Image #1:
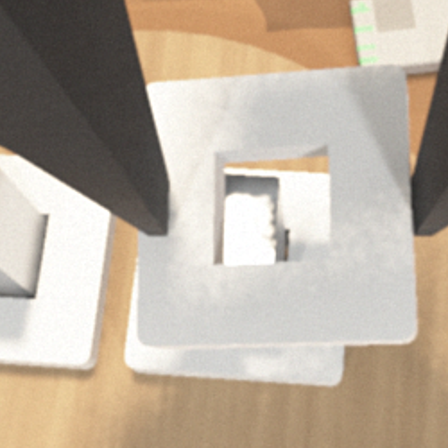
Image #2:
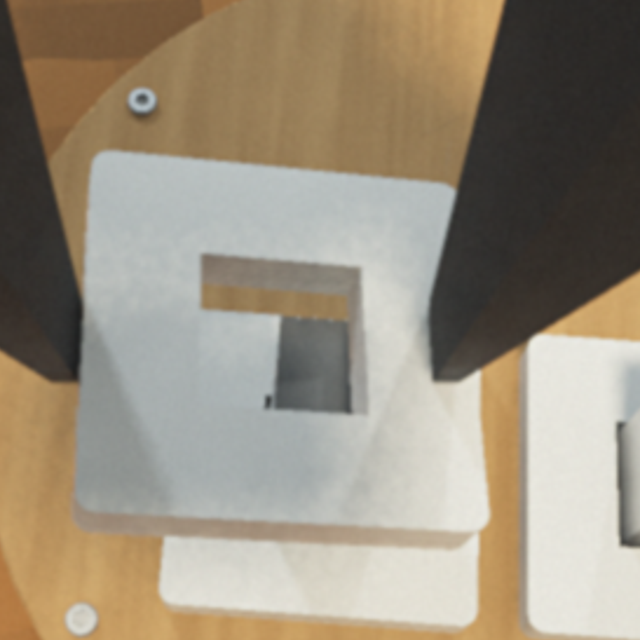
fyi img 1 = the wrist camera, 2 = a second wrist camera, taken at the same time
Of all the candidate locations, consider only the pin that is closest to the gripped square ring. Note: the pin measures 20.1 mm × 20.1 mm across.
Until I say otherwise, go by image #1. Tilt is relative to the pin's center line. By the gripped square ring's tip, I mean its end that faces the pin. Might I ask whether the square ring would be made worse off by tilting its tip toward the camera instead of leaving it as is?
No
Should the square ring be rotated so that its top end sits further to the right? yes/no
yes
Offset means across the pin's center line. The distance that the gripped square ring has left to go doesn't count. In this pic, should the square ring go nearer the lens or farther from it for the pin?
Farther
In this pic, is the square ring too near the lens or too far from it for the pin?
Too near
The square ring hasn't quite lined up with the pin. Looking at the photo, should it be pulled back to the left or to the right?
It should be pulled back to the left.
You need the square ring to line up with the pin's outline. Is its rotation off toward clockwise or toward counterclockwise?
It's off toward counterclockwise.
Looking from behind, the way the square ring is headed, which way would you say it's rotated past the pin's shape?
Counterclockwise.
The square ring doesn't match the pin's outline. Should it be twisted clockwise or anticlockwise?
clockwise
